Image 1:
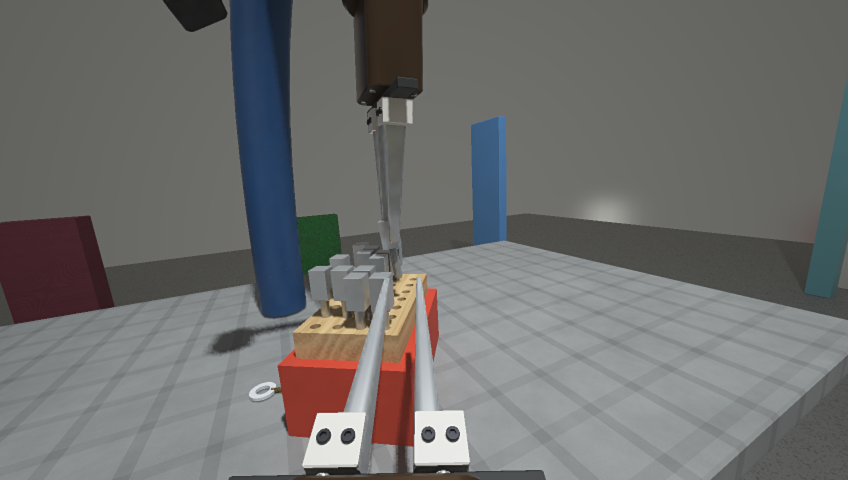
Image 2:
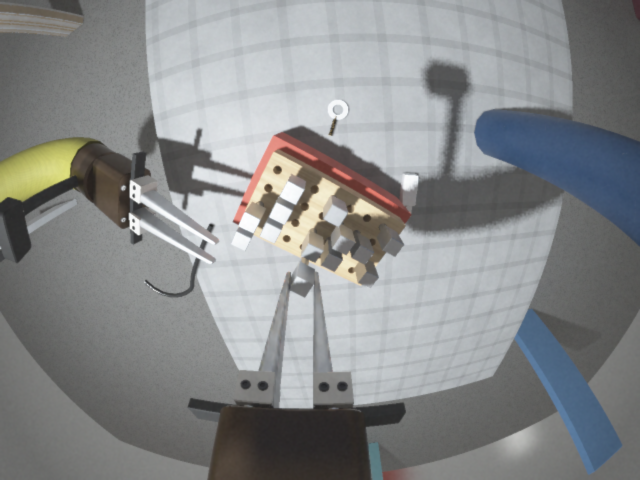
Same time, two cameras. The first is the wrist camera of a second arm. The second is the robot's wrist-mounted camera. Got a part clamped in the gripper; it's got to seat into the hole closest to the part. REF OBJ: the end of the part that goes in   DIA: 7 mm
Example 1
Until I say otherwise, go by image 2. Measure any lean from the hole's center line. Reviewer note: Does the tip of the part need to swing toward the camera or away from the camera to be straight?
The tip needs to swing 7° toward the camera.
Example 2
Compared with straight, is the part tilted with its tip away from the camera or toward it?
It's tilted with its tip away from the camera.
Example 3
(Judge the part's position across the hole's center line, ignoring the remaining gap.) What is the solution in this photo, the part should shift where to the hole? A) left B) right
A
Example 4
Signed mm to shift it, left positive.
2.2 mm
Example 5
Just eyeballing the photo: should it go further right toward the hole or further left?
It should go further left.
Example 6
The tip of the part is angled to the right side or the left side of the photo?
It is angled to the right side.
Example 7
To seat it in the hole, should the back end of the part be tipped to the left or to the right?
right
